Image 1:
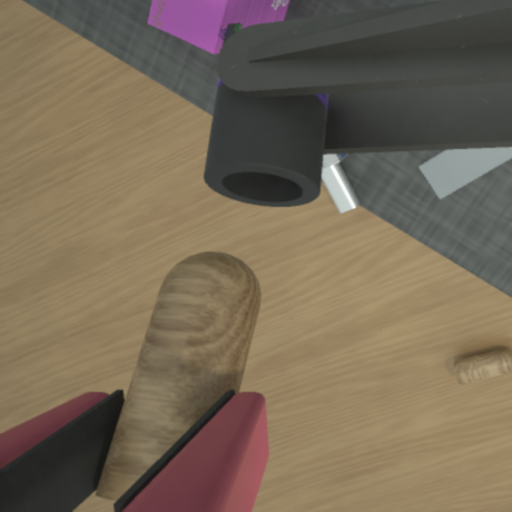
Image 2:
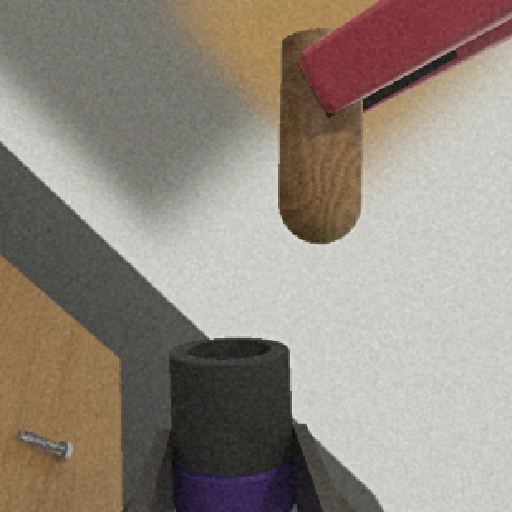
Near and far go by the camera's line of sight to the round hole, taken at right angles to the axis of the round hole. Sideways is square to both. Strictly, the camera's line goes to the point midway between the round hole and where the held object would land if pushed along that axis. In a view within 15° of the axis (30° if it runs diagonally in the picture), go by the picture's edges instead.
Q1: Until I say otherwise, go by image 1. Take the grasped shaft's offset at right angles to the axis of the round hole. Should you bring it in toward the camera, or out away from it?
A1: Out away from it
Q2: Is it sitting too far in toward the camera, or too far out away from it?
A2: Too far in toward the camera
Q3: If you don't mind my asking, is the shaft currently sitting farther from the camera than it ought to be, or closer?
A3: closer
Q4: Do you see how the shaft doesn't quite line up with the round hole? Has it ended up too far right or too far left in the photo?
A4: It's ended up too far left.
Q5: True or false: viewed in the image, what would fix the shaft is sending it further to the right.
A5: True
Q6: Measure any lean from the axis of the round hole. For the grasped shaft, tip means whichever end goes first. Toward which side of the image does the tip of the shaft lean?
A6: Right
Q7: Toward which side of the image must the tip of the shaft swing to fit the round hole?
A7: Left
